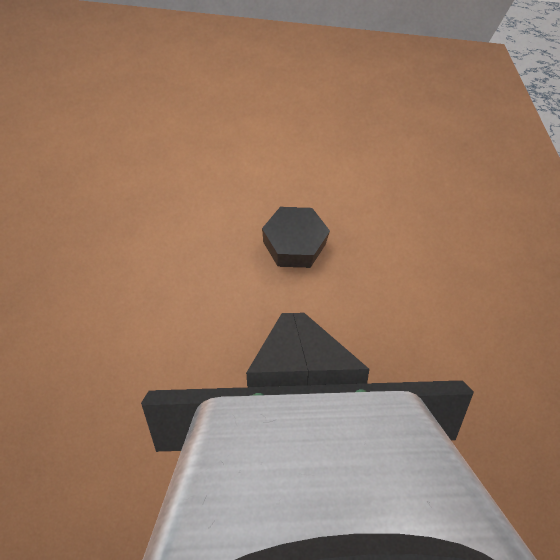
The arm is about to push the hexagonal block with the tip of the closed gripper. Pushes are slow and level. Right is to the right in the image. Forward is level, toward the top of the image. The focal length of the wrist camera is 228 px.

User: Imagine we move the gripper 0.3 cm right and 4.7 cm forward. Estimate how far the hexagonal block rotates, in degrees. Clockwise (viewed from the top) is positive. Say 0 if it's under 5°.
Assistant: 0
